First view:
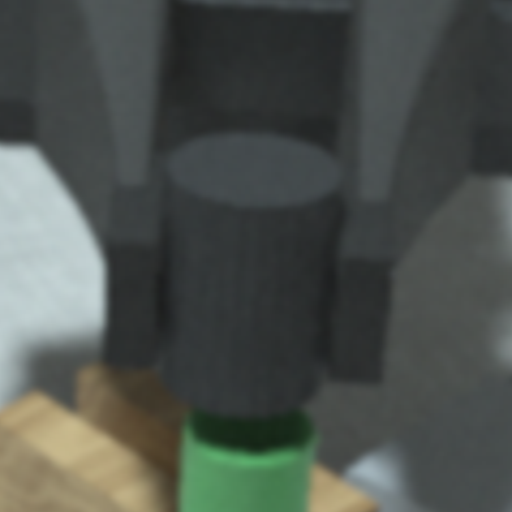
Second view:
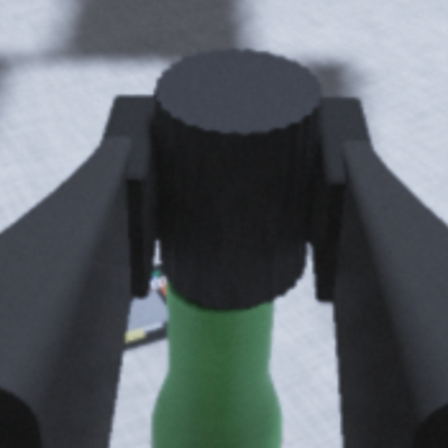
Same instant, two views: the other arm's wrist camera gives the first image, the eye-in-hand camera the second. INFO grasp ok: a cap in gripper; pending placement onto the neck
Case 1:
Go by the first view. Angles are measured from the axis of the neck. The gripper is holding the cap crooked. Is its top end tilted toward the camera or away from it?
away
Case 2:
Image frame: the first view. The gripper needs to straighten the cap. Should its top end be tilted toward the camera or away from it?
toward
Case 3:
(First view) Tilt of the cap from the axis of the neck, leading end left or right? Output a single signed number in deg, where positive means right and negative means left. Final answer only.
0
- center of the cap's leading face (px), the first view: (241, 373)
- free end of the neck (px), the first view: (250, 424)
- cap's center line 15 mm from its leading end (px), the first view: (248, 263)
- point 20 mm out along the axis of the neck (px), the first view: (260, 282)
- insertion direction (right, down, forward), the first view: [-0.04, 0.86, 0.51]
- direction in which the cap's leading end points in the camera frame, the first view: [-0.04, 0.88, 0.47]
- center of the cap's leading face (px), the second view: (233, 258)
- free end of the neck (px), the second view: (221, 275)
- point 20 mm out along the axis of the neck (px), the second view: (224, 159)
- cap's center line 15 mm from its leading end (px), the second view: (236, 170)
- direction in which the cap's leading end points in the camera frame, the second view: [0.03, 0.90, 0.43]
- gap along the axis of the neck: 5.5 mm
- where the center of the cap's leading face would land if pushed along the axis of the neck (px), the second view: (232, 288)
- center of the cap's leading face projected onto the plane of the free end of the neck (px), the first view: (238, 411)
